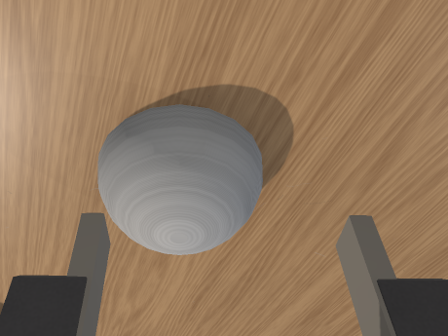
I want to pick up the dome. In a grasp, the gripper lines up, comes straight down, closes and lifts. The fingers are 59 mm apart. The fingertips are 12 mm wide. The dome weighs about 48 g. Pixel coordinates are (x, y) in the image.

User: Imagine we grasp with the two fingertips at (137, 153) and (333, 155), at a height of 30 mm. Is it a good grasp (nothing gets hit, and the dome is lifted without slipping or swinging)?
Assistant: No.
